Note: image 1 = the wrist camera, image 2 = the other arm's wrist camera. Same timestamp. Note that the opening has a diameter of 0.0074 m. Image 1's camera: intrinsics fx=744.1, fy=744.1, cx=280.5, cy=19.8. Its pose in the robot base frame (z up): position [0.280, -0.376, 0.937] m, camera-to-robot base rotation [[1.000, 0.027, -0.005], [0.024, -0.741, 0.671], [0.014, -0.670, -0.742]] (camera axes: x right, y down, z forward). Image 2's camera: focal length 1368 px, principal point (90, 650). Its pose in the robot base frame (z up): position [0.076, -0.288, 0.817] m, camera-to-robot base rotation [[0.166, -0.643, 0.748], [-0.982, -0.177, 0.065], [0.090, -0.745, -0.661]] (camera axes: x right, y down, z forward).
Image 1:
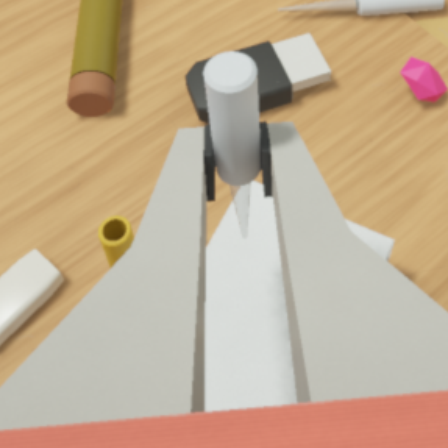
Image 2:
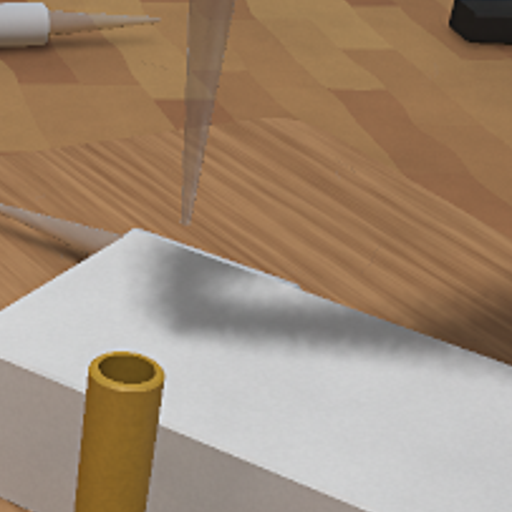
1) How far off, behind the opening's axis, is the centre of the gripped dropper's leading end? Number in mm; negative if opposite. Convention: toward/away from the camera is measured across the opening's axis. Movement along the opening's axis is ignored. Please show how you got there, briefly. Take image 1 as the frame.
Image 1: tip at (244, 236), opening at (114, 230)
Image 2: tip at (185, 223), opening at (127, 369)
Let g be the gap along the axis, d the offset away from image 1's camera, and s the offset to the right in image 1
s ≈ 37.0 mm
In image 1 it looks -15.6 mm out along the axis: 0.48 g + 0.87 d - 0.14 s = -15.6
In image 2 it looks 22.0 mm out along the axis: 0.87 g - 0.1 d + 0.48 s = 22.0
Solving: g = 3.3 mm, d = -13.8 mm
Answer: -13.8

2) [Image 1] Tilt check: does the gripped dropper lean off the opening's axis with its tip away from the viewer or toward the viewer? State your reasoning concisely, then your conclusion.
If it were straight, the gripped dropper would be seen about 26° from end-on
It's seen about 27° from end-on
Its upper end leans 27 - 26 = 1° away from the viewer, so its tip points toward the viewer
Answer: toward

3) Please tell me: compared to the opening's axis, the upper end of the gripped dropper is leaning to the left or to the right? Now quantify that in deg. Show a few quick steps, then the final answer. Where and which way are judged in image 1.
Tip at (244, 236)
50 mm back along its center line: (236, 140)
If it were straight, that would be at (240, 143)
The difference has a component of 2.7 px to the left
At about 4.08 px/mm, that's 2.7 / 4.08 = 0.7 mm
Its upper end leans asin(0.7 / 50) = 1° that way, so its tip points to the right
Answer: left, 1°
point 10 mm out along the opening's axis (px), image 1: (109, 214)
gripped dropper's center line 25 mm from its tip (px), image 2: (206, 48)
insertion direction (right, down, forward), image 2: [-0.09, 0.75, 0.66]
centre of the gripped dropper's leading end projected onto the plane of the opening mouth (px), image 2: (182, 243)
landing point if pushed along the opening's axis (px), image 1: (244, 241)

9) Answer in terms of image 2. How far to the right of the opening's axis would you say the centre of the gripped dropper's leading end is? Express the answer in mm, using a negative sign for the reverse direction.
5.3

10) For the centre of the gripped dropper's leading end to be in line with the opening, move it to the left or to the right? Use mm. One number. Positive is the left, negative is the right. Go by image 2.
5.3
